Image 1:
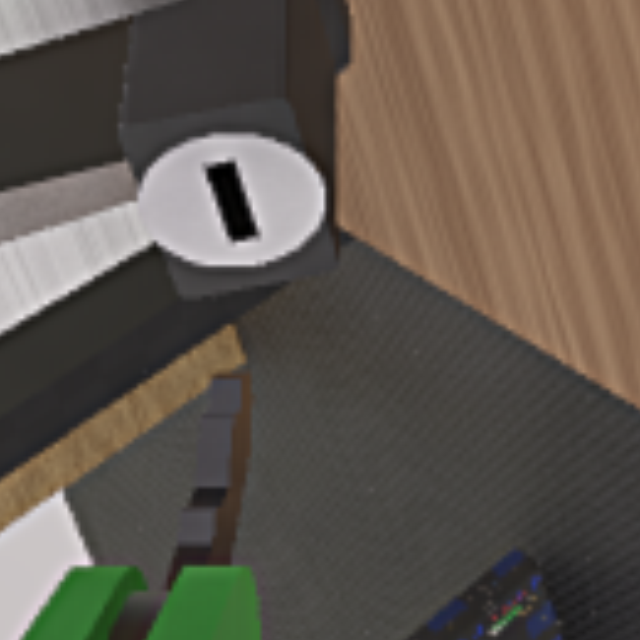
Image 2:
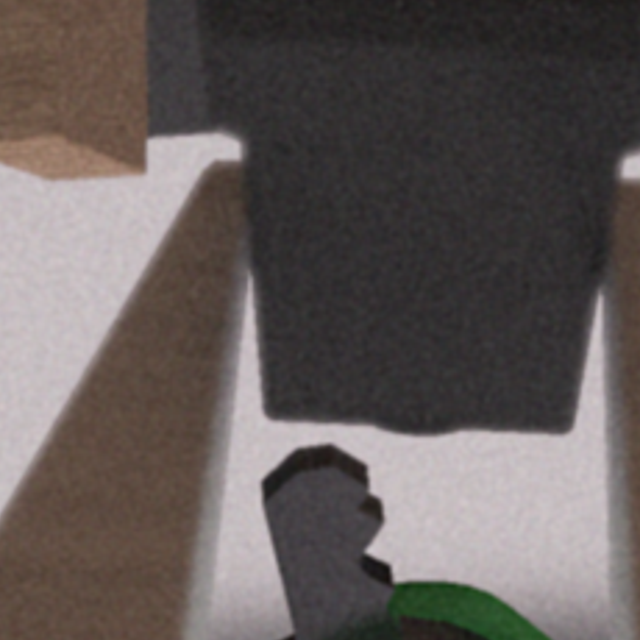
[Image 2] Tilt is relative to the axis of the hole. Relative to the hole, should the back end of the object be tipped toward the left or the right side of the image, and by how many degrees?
Toward the left side, 7 degrees
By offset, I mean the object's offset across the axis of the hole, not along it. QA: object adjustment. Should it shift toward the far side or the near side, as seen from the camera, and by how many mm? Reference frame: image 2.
Far side, 0.6 mm
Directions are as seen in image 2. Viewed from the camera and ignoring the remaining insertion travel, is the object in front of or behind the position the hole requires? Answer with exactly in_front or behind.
in_front
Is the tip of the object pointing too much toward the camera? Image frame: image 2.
No
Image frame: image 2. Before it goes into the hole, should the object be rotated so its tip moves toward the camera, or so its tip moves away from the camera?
It should be rotated so its tip moves toward the camera.
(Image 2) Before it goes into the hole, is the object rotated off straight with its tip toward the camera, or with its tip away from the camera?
It's rotated with its tip away from the camera.
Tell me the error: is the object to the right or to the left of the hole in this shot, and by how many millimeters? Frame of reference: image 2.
To the left, 7.3 millimeters
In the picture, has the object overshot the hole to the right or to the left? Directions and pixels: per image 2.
It has overshot to the left.
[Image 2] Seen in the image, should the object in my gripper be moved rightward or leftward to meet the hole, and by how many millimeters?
Rightward, 7.3 mm
